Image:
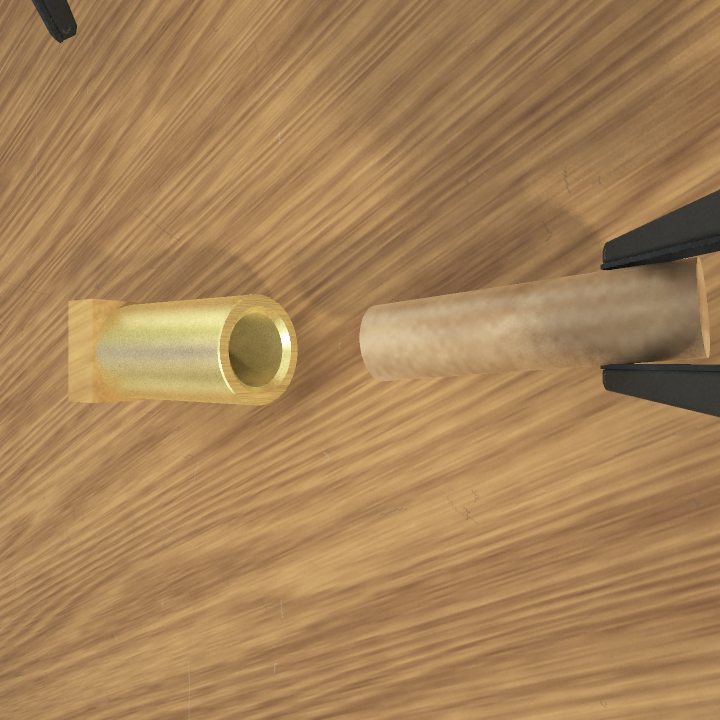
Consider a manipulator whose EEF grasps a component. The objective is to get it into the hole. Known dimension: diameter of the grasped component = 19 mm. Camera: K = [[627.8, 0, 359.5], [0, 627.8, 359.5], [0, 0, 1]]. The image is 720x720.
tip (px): [380, 343]
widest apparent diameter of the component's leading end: 76 px
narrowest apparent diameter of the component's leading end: 39 px
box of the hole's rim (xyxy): [233, 312, 286, 387]
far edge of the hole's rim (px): [286, 349]
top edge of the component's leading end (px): [377, 305]
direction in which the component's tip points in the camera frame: [-0.83, 0.08, 0.55]
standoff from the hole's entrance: 44 mm
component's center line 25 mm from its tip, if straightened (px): [472, 341]
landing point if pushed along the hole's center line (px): [256, 345]
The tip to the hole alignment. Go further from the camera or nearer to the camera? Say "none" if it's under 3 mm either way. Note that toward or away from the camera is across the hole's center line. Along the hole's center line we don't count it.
none
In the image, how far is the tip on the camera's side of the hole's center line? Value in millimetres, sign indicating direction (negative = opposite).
2
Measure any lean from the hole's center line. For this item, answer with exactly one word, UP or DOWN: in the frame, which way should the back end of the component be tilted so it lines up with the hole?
DOWN
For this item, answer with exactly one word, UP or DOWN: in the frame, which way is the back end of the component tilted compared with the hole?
UP
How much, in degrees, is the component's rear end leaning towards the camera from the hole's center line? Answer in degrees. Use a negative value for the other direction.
-3
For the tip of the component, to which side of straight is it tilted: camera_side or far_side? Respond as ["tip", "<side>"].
["tip", "camera_side"]
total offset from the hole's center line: 2 mm
